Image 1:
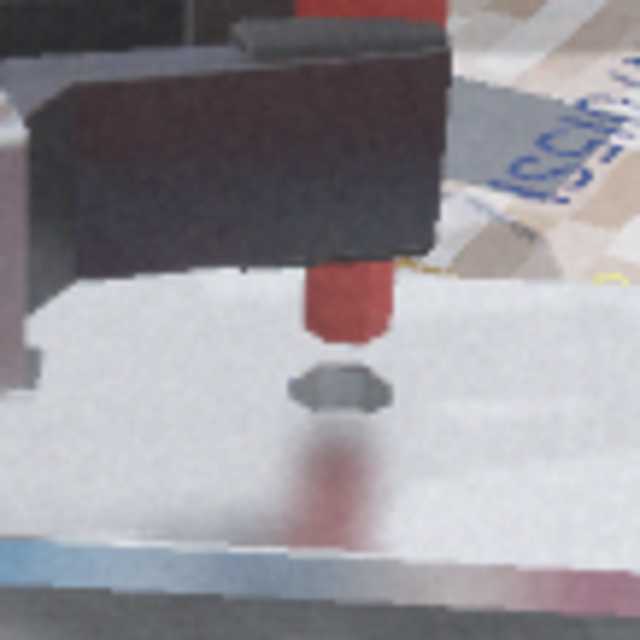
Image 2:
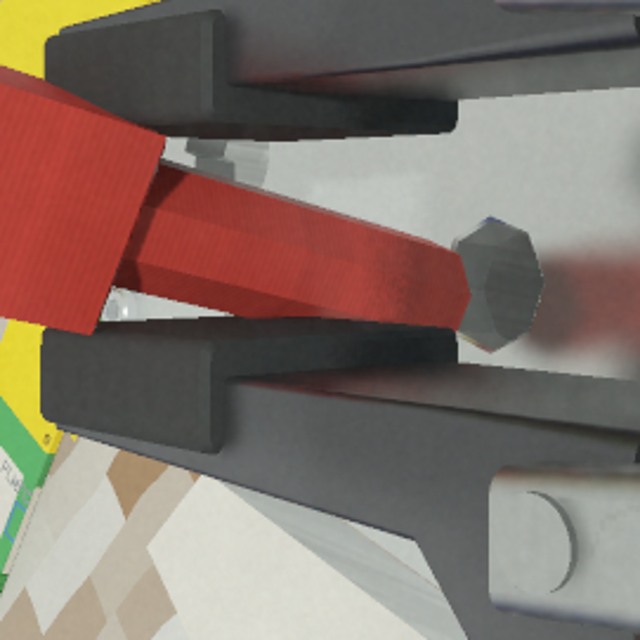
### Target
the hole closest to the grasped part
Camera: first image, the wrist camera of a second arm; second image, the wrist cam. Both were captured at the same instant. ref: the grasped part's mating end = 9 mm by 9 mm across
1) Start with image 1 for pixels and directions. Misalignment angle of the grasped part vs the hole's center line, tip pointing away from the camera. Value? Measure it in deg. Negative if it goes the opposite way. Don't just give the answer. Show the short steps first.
Tip at (346, 318)
10 mm back along its center line: (352, 237)
If it were straight, that would be at (352, 230)
The difference has a component of 5.9 px toward the camera
At about 4.52 px/mm, that's 5.9 / 4.52 = 1.3 mm
Its back end leans asin(1.3 / 10) = 7° that way, so its tip points away from the camera
Answer: 7

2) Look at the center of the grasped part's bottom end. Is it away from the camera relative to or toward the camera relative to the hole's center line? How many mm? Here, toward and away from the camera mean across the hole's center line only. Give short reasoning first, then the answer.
Image 1: tip at (346, 318), hole at (341, 389)
Image 2: tip at (424, 298), hole at (490, 284)
Let g be the gap along the axis, d the offset away from image 1's camera, and s the offset to the right in image 1
s ≈ 0.0 mm
In image 1 it looks 7.3 mm out along the axis: 0.87 g + 0.5 d = 7.3
In image 2 it looks 1.6 mm across the axis (down is positive): 0.95 d - 0.31 s = 1.6
Solving: g = 7.4 mm, d = 1.7 mm
Answer: Away, 1.7 mm
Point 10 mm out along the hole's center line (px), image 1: (347, 304)
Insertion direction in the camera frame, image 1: [-0.01, 0.81, 0.59]
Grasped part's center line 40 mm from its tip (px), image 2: (33, 193)
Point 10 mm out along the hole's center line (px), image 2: (409, 277)
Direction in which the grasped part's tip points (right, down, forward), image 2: [0.72, 0.23, 0.65]
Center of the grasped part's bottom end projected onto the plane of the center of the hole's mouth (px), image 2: (484, 302)
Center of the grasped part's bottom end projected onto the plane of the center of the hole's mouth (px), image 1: (341, 381)

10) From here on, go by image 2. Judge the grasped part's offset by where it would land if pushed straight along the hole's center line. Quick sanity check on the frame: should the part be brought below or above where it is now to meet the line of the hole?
Above

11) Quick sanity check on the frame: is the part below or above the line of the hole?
Below
